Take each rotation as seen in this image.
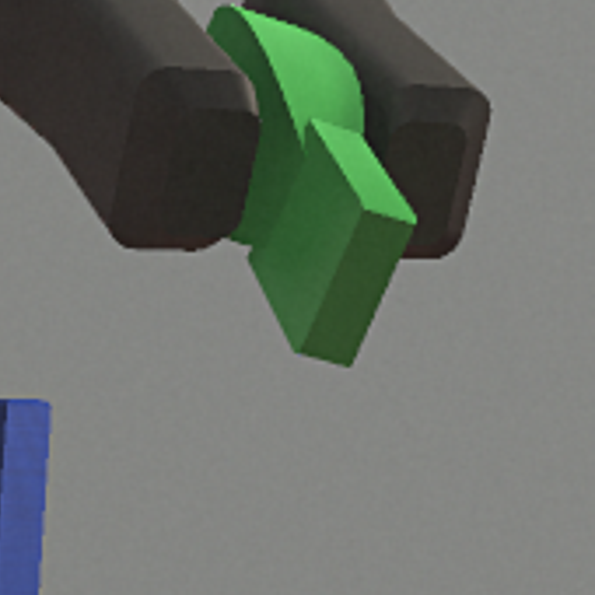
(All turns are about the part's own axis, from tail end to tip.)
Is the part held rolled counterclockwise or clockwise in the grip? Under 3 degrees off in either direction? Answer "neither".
Clockwise
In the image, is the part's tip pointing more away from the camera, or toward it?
Toward
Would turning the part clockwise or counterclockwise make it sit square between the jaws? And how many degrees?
Counterclockwise, 11 degrees
